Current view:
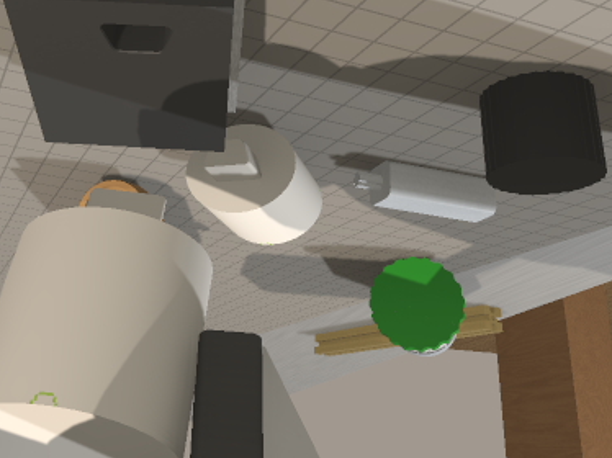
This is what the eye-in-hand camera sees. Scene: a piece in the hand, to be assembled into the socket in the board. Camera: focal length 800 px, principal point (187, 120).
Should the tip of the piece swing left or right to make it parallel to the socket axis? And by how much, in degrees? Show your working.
Tip at (130, 205)
30 mm back along its center line: (77, 407)
If it were straight, that would be at (103, 428)
The difference has a component of 28.4 px left
At about 8.55 px/mm, that's 28.4 / 8.55 = 3.3 mm
Its rear end leans asin(3.3 / 30) = 6° that way, so its tip points right
Answer: left, 6°
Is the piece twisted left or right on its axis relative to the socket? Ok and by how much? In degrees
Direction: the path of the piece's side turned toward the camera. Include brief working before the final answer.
Across its tip, its midline runs from (95, 201) to (164, 209)
Matched to the socket, that would run from (95, 200) to (165, 209)
So it's rolled about 2° left
Answer: left, 2°
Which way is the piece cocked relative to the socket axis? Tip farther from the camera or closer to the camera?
farther
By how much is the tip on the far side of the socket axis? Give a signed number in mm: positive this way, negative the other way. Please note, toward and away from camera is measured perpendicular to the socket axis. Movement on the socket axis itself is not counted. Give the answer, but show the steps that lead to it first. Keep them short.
Tip at (130, 205), socket at (137, 39)
Gap along the axis ≈ 28.2 mm
Pushed straight in, it lands at (148, 47)
Its miss has a component of 6.0 px farther from the camera
Scale that way ≈ 3.89 px/mm
Offset = 6.0 / 3.89 = 1.5 mm
Answer: 1.5
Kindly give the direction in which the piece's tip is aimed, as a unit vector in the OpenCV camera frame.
[0.15, -0.70, 0.70]
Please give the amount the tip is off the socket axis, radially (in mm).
2.5 mm
